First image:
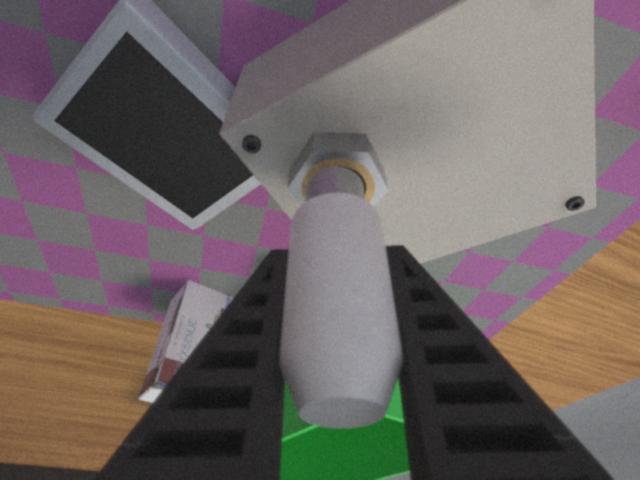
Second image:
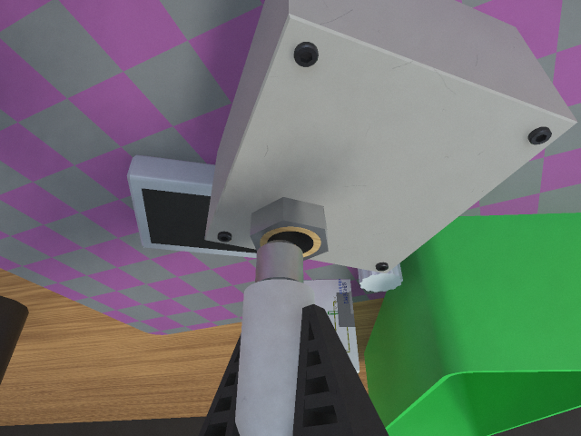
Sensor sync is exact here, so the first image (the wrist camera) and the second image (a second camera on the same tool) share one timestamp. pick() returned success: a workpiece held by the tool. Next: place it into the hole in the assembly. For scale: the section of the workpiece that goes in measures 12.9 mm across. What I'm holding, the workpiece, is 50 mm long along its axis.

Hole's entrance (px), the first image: [338, 189]
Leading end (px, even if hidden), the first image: [334, 185]
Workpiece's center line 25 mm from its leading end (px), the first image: [337, 270]
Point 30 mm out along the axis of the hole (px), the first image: [342, 291]
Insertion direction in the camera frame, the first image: [0.00, -0.73, 0.68]
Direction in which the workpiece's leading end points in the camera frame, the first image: [0.00, -0.73, 0.68]
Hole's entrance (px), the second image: [290, 243]
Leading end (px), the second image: [279, 248]
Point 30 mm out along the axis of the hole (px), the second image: [291, 349]
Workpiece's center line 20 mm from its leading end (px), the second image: [279, 317]
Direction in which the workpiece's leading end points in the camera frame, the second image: [0.00, -0.81, 0.58]
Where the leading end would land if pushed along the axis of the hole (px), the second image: [279, 240]
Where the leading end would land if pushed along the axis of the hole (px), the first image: [334, 177]

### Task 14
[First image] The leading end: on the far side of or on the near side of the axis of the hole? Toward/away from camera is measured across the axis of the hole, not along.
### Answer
Near side

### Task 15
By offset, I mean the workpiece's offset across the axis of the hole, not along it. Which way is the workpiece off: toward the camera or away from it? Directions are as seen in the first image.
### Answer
Toward the camera, 3.5 mm.

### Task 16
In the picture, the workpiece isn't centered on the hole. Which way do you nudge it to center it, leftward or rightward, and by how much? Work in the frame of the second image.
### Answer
Rightward, 3.0 mm

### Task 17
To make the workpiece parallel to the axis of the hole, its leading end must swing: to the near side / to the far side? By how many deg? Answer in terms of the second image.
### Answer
0 degrees
